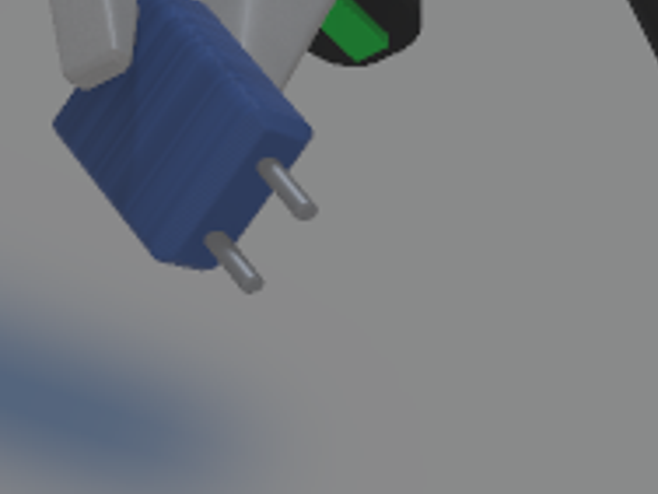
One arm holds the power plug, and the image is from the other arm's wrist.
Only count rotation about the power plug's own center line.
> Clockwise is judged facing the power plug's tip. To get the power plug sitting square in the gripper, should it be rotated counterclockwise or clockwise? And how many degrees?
17 degrees clockwise
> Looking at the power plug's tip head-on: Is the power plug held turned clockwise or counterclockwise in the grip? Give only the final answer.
Counterclockwise
